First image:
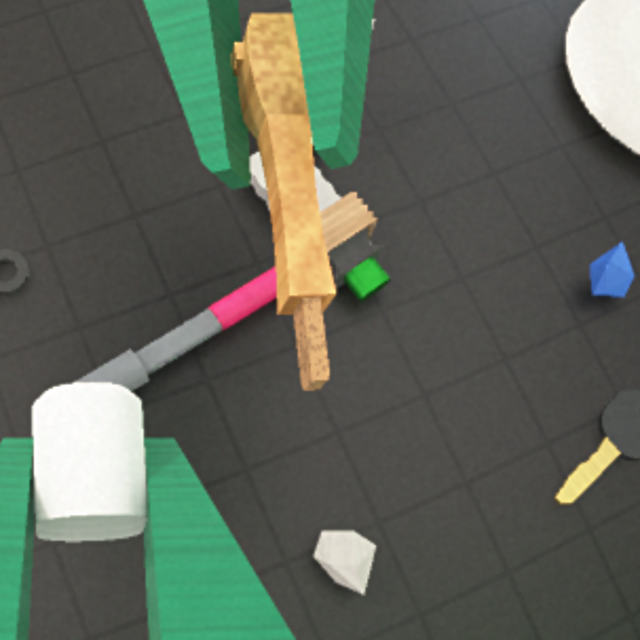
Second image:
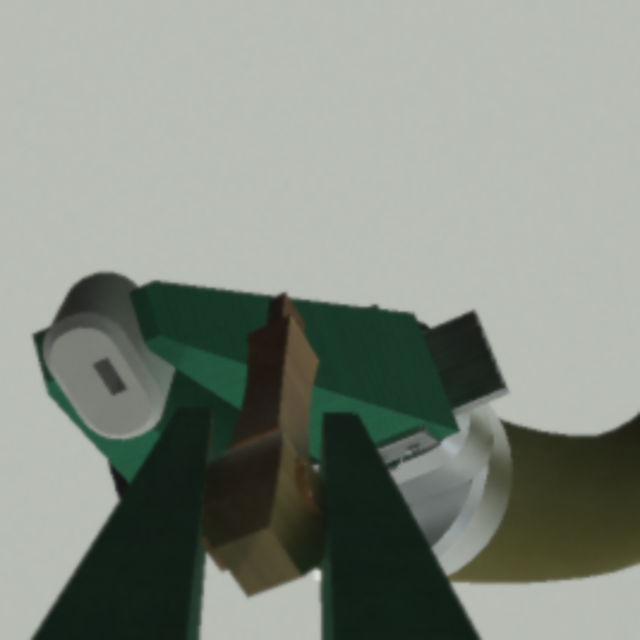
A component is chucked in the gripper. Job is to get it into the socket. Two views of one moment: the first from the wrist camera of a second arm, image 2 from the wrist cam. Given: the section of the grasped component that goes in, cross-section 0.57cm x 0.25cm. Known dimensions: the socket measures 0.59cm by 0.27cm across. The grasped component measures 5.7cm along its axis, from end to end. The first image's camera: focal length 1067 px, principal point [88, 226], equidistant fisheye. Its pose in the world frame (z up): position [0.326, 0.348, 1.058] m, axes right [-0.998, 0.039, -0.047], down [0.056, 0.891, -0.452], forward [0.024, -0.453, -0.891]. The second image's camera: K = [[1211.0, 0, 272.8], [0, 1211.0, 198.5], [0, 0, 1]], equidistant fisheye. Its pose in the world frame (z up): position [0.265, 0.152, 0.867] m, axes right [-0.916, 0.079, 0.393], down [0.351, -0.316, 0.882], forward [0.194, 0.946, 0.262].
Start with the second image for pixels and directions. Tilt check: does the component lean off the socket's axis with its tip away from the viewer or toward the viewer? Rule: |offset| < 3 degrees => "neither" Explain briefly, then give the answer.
Tip at [287, 308]
50 mm back along its center line: [262, 523]
If it were straight, that would be at [260, 518]
The difference has a component of 4.7 px away from the viewer
At about 7.92 px/mm, that's 4.7 / 7.92 = 0.6 mm
Its back end leans asin(0.6 / 50) = 1° that way, so its tip points toward the viewer
Answer: neither
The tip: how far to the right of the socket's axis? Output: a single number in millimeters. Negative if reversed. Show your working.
Tip at [287, 308], socket at [110, 376]
Gap along the axis ≈ 0.9 mm
Pushed straight in, it lands at [287, 306]
Its miss has a component of 153.5 px to the right
Scale that way ≈ 7.04 px/mm
Offset = 153.5 / 7.04 = 21.8 mm
Answer: 21.8
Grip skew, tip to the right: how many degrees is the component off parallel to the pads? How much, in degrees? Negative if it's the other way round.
3
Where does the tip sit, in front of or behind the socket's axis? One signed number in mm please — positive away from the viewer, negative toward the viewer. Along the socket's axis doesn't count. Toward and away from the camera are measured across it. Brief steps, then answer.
The second image: tip at [287, 308], socket at [110, 376]
The first image: tip at [315, 385], socket at [99, 403]
Let g be the gap along the axis, d the offset away from the second image's camera, and s the offset to the right in the second image
s ≈ 21.8 mm
In the second image it looks -17.6 mm out along the axis: 0.51 g + 0.85 d - 0.1 s = -17.6
In the first image it looks 0.8 mm out along the axis: 0.96 g + 0.2 d + 0.17 s = 0.8
Solving: g = 0.9 mm, d = -18.7 mm
Answer: -18.7
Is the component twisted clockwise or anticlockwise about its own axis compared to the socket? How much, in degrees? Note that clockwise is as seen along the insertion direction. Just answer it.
0 degrees
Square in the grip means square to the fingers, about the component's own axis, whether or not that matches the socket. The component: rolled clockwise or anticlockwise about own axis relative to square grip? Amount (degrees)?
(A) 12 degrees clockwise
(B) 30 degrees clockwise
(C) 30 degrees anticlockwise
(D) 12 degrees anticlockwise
C
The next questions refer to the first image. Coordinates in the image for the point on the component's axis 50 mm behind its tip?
[273, 62]
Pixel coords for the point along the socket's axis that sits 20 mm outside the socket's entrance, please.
[92, 261]
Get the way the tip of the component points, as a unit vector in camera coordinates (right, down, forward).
[0.04, 0.91, -0.41]
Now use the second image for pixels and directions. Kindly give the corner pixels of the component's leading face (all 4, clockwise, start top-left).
[272, 298], [286, 291], [302, 319], [288, 325]
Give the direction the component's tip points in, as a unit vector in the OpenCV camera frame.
[0.06, -0.36, 0.93]
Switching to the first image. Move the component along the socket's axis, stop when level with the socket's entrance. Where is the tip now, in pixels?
[316, 392]
